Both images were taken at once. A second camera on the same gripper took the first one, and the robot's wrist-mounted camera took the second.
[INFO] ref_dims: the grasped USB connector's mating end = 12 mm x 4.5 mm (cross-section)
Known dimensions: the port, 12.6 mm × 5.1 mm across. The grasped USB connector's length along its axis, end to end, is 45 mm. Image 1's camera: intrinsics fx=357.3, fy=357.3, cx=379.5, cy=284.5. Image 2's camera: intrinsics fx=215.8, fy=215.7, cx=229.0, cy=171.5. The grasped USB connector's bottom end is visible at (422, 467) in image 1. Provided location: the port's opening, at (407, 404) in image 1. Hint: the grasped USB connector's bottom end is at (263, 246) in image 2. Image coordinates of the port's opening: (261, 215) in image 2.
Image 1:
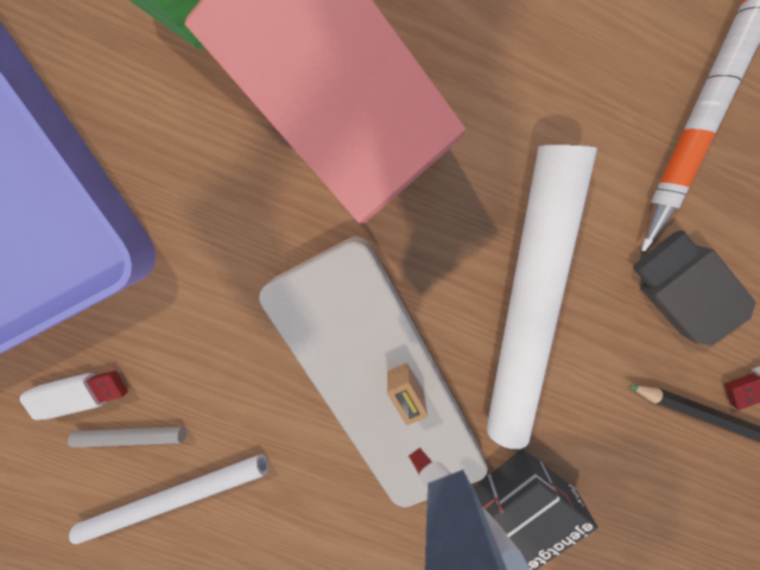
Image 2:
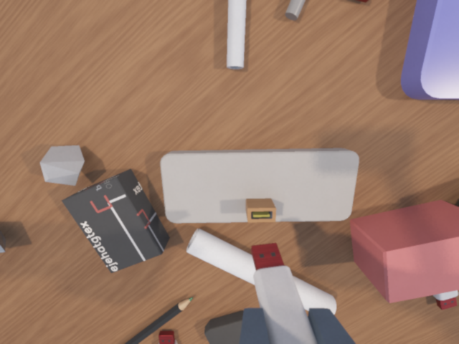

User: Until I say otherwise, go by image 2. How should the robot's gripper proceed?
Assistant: Tilt the grasped USB connector's rear end 25.2° closer to the camera, pivoting on its tip. Shift the grasped USB connector 3.5 mm right and 1.2 mm closer to the camera. Then push it straight in.

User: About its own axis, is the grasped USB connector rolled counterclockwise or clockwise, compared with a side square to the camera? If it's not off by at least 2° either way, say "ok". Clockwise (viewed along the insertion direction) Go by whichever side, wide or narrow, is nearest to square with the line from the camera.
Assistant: clockwise
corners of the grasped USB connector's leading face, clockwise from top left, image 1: (407, 455), (419, 446), (437, 478), (425, 487)
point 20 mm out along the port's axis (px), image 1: (410, 444)
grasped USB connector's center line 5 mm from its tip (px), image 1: (429, 475)
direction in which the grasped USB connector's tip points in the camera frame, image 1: [-0.27, 0.01, 0.96]
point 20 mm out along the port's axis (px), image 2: (267, 233)
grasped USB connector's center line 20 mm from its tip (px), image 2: (276, 291)
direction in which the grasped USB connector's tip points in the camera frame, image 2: [-0.15, -0.63, 0.76]
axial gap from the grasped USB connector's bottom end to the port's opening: 27.3 mm
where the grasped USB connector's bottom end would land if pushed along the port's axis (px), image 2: (256, 218)
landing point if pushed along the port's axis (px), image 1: (416, 408)
